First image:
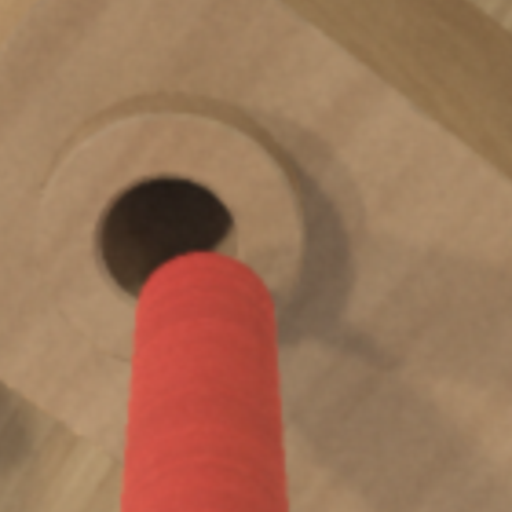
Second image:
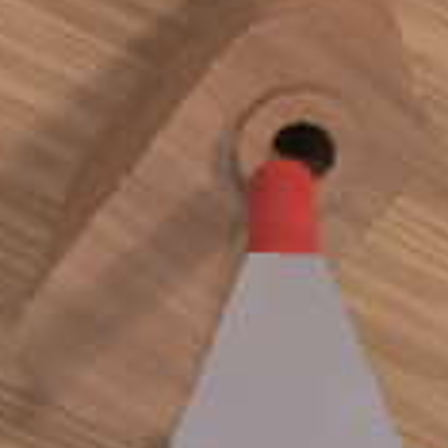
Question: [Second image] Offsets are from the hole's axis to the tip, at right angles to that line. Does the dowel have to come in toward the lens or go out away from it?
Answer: in

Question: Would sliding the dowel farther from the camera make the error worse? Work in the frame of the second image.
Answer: Yes

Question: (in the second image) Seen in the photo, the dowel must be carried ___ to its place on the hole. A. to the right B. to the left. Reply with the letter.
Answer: A

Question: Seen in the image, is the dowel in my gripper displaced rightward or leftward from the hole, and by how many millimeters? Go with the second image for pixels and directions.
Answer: Leftward, 3 mm

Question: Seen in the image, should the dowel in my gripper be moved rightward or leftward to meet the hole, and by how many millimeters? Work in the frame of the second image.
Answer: Rightward, 3 mm
